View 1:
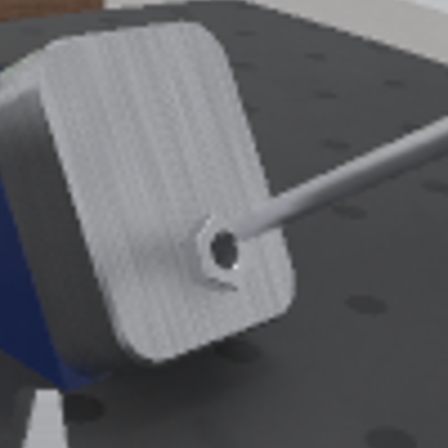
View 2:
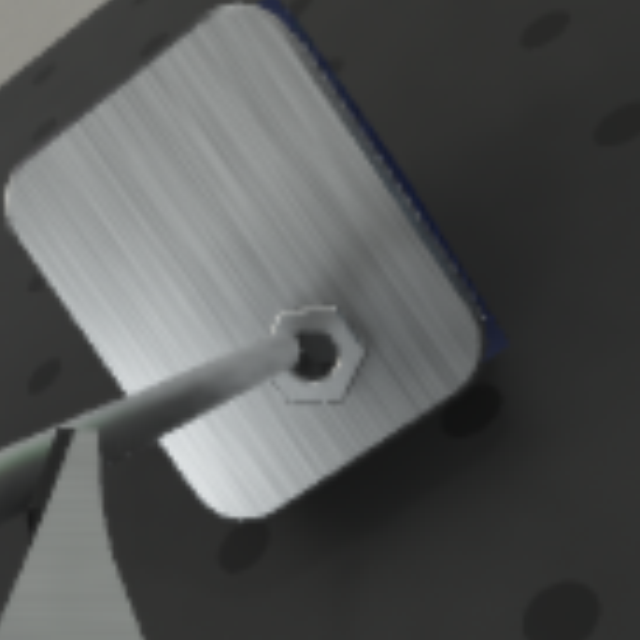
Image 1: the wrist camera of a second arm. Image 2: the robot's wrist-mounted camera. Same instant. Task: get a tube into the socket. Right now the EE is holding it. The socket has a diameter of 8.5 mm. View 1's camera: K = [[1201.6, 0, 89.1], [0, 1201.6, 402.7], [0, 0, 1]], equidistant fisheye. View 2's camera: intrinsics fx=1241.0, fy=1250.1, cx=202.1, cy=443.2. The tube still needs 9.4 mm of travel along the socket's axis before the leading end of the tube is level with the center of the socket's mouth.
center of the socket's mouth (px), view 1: (226,251)

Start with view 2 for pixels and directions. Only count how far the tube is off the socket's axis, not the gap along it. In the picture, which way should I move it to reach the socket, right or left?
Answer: right

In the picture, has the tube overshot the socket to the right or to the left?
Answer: It has overshot to the left.
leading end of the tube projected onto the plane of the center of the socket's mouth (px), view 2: (288,343)
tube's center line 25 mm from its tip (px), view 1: (308,198)
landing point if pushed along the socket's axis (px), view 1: (215,236)

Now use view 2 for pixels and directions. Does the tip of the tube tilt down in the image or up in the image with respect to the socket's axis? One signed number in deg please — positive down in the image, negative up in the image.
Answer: -1
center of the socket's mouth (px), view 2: (311,357)
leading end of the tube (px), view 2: (281,351)

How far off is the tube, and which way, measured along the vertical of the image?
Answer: 2.2 mm toward the top

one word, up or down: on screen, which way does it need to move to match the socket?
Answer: down
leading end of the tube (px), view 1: (243,228)
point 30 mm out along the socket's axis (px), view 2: (291,385)
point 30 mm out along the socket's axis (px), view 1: (319,225)

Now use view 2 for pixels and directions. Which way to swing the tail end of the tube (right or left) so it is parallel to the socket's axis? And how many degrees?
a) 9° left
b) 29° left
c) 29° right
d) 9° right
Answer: d

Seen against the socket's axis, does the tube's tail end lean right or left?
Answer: left
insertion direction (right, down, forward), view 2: [0.19, -0.20, 0.96]
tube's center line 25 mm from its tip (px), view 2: (232,374)
